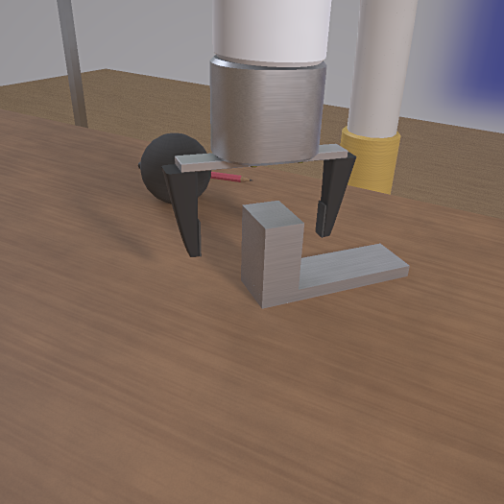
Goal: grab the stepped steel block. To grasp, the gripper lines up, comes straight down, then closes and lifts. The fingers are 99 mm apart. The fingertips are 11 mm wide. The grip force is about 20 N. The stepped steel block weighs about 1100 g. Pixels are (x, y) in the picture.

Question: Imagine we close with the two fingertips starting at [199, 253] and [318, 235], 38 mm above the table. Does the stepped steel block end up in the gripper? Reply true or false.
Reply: true
